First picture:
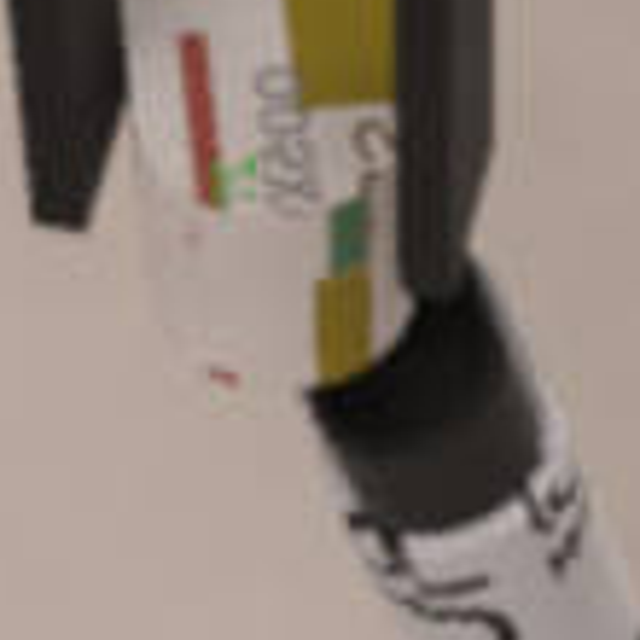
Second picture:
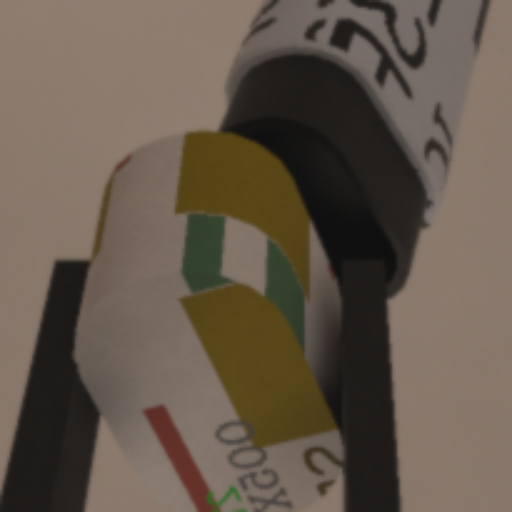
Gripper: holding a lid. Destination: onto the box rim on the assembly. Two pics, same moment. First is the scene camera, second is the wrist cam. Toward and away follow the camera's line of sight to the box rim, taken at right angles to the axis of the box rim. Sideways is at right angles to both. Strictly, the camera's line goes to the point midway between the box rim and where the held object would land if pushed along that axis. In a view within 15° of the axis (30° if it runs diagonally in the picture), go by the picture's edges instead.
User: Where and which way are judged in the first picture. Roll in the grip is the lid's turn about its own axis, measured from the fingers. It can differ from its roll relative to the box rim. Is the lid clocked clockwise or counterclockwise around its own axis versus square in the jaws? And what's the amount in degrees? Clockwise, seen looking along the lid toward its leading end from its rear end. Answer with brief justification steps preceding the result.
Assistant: Across its leading end, its midline runs from (142, 233) to (401, 211)
Square in the fingers, that would run from (145, 199) to (399, 245)
So it's rolled about 19° counterclockwise
So: 19° counterclockwise

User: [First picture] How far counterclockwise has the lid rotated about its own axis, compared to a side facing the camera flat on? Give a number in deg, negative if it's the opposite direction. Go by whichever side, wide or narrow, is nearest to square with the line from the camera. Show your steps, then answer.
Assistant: Across its leading end, its midline runs from (142, 233) to (401, 211)
Square to the camera, that would run from (142, 227) to (402, 217)
So it's rolled about 3° counterclockwise
So: +3

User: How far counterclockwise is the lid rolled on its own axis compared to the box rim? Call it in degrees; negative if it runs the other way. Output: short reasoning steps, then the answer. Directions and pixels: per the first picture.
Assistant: Across its leading end, its midline runs from (142, 233) to (401, 211)
Matched to the box rim, that would run from (146, 252) to (396, 193)
So it's rolled about 11° clockwise
So: -11

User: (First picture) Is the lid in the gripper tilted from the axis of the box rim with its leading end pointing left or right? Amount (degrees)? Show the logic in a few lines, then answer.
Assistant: Leading end at (272, 222)
20 mm back along its center line: (263, 56)
If it were straight, that would be at (198, 67)
The difference has a component of 63.8 px right
At about 13.31 px/mm, that's 63.8 / 13.31 = 4.8 mm
Its rear end leans asin(4.8 / 20) = 14° that way, so its leading end points left
So: 14° left

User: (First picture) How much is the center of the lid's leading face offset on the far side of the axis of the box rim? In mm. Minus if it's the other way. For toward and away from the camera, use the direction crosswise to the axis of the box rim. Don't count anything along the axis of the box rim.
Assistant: +5.3

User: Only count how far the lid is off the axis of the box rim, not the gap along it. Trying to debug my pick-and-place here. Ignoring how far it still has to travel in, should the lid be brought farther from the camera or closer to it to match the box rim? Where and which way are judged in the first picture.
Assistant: Closer

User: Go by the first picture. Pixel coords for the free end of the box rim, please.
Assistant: (383, 311)

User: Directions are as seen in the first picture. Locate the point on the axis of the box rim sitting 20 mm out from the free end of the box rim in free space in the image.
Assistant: (314, 162)

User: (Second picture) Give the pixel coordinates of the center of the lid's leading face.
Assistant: (224, 253)

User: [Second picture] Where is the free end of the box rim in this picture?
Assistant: (309, 216)

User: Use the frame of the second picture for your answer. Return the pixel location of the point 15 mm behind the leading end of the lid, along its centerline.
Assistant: (216, 355)

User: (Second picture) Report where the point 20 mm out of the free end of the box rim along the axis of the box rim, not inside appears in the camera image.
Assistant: (262, 353)

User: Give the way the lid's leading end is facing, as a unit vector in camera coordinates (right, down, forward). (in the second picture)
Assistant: [0.00, -0.48, 0.88]

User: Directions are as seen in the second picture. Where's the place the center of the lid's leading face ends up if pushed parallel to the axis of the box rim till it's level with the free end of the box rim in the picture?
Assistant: (247, 195)

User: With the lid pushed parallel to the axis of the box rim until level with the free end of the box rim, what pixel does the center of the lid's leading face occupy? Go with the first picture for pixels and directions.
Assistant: (304, 289)
